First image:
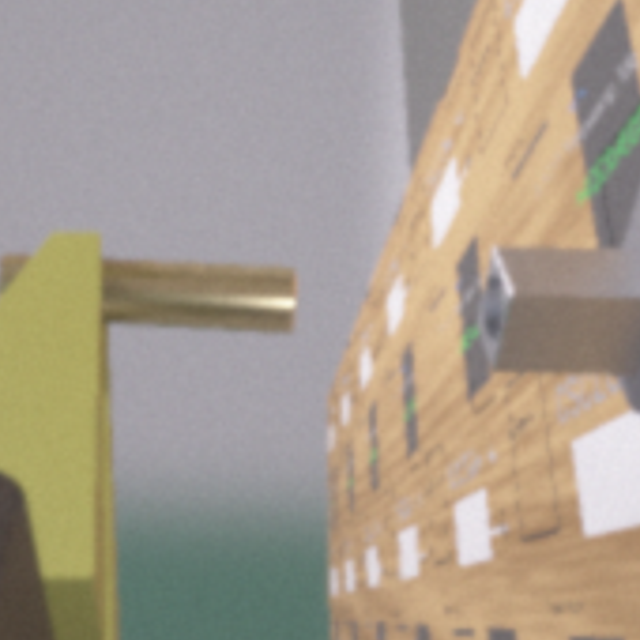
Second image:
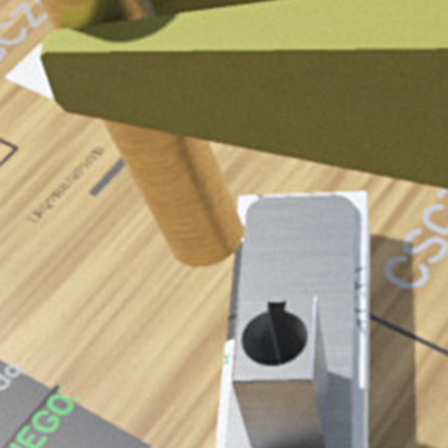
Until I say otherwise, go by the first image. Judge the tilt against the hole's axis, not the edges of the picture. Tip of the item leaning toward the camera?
Yes
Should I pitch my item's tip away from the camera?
Yes.
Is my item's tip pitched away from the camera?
No.
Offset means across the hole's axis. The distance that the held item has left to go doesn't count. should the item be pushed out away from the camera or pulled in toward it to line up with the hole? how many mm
pulled in toward the camera, 8 mm
